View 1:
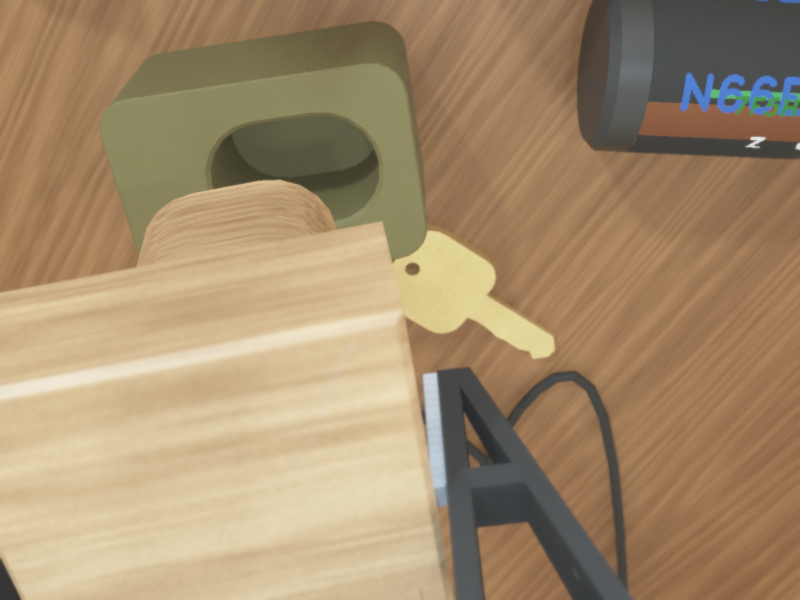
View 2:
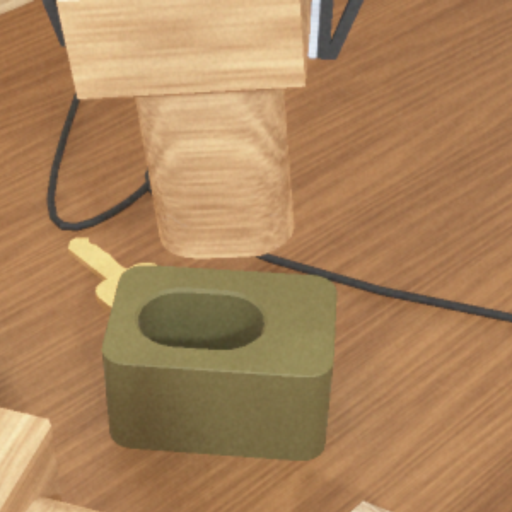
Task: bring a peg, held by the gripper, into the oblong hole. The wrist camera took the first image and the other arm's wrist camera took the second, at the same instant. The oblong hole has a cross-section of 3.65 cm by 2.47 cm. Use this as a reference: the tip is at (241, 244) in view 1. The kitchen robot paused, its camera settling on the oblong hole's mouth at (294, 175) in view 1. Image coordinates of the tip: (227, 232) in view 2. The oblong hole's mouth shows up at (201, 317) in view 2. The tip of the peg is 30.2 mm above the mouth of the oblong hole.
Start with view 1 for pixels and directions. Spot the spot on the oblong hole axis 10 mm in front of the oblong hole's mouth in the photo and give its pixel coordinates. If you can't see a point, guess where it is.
(290, 195)

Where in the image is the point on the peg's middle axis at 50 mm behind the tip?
(231, 397)

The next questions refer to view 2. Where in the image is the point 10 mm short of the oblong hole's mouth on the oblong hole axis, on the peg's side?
(200, 290)

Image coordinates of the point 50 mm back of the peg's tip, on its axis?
(204, 58)

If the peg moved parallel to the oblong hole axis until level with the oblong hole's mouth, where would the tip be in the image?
(226, 319)

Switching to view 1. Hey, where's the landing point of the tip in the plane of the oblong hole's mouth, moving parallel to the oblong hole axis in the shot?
(261, 180)

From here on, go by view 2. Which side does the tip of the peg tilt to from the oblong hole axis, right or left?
Right

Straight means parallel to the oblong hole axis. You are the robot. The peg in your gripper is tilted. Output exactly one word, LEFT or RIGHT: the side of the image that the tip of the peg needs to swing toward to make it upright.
LEFT

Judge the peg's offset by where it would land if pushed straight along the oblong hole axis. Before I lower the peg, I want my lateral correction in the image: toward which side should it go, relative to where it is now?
The left.

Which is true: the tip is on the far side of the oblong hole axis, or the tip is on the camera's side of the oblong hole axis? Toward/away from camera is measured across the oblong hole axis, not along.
Camera's side

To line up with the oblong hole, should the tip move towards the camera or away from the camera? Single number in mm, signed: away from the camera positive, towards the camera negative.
0.8

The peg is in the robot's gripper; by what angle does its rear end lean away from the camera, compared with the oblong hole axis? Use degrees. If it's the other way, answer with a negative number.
1

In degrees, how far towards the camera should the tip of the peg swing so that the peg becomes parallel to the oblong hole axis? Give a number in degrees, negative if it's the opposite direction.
-1

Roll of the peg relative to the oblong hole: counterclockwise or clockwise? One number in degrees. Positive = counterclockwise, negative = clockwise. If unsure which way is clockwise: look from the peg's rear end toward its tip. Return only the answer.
0

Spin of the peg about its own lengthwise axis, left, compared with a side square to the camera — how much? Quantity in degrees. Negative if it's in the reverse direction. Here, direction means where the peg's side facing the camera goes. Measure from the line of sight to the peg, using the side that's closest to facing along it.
10
